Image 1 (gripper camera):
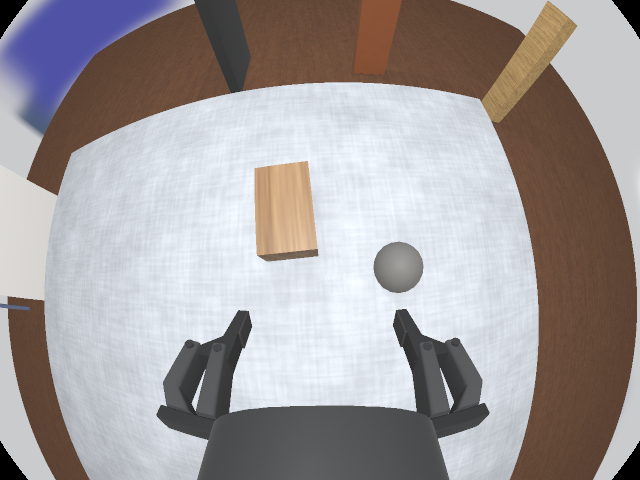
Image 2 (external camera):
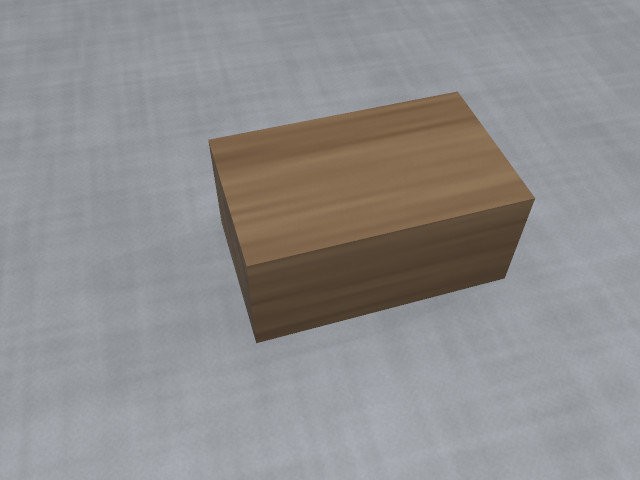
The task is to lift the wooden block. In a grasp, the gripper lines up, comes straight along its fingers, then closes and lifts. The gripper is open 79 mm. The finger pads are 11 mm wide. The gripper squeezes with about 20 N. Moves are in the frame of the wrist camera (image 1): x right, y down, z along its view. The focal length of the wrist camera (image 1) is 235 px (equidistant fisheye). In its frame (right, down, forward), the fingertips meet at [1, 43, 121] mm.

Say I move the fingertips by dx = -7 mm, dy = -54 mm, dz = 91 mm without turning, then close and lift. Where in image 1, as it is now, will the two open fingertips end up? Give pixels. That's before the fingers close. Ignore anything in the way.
[271, 228] and [357, 227]

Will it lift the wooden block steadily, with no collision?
No

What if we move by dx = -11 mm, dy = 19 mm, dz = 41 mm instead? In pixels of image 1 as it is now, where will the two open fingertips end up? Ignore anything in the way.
[254, 324] and [361, 325]

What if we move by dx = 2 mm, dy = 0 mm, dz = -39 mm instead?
[228, 348] and [426, 346]

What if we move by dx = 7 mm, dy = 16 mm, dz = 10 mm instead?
[267, 339] and [398, 336]

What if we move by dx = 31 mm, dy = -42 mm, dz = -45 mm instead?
[299, 244] and [499, 241]
